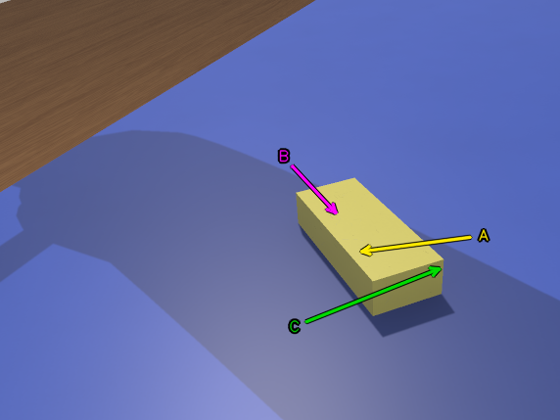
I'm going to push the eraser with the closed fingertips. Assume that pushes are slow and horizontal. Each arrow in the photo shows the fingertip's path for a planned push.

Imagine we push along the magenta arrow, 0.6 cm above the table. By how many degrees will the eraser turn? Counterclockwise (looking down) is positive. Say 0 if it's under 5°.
0
